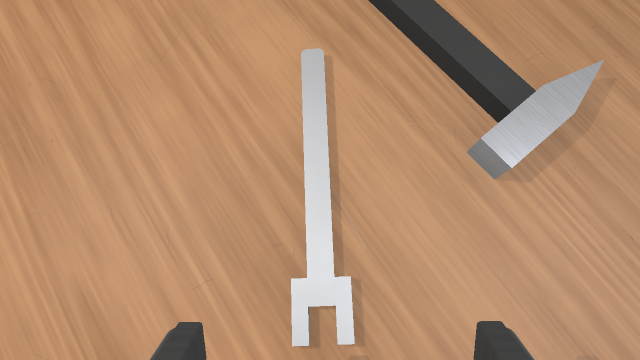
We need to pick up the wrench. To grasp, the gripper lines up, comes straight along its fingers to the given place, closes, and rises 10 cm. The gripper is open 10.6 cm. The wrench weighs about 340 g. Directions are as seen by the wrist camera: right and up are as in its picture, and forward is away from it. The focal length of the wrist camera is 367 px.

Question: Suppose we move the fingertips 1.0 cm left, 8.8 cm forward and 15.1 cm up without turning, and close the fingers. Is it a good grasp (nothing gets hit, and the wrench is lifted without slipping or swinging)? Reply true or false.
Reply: false

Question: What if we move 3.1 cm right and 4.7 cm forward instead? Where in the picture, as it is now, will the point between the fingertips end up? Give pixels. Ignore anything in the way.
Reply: [392, 301]
